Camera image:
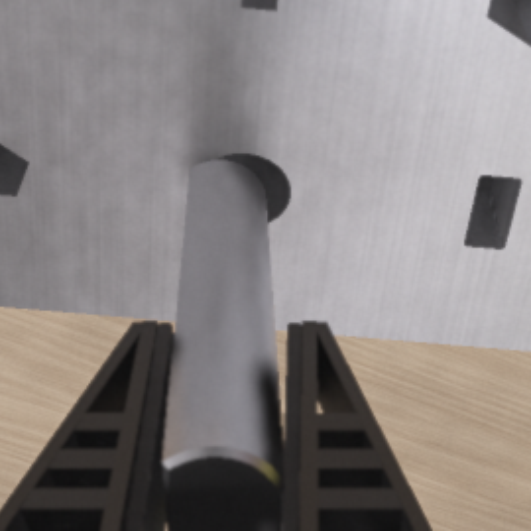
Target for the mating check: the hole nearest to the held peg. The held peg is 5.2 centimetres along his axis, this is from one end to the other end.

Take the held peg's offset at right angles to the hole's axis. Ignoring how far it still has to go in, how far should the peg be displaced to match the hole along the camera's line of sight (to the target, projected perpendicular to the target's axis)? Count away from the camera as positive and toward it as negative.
-1.1 mm
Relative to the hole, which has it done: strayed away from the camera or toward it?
away
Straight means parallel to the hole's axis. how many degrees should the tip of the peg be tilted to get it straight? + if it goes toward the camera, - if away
+11.8°
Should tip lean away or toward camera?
toward
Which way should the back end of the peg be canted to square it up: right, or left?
It should be canted left.
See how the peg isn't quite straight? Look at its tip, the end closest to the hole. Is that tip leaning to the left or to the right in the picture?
Left
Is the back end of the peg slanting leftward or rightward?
It slants rightward.
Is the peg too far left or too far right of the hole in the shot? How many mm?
Left, 3.5 mm
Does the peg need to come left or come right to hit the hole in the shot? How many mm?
Right, 3.5 mm
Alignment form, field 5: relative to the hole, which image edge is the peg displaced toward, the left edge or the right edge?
Left edge
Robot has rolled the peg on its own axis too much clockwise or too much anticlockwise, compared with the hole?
anticlockwise
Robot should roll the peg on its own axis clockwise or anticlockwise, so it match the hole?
clockwise
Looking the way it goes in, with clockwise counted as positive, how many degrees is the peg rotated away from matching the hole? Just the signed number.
-5.7
